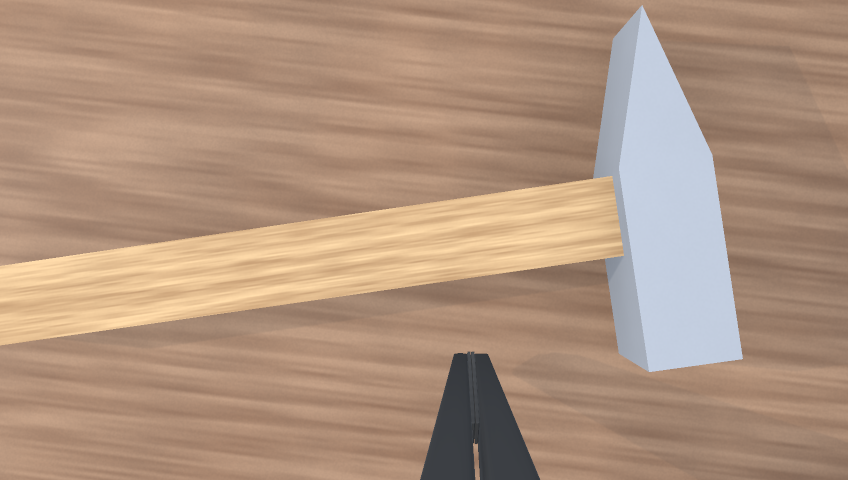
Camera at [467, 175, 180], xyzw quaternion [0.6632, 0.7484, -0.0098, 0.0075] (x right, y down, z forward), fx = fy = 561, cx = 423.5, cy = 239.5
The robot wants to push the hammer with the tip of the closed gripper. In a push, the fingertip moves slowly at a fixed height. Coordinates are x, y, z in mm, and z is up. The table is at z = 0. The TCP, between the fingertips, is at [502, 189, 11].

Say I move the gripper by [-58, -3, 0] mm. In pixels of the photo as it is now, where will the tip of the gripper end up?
[483, 170]

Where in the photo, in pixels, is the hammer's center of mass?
[614, 226]

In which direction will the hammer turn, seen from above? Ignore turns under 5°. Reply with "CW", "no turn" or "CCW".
CW
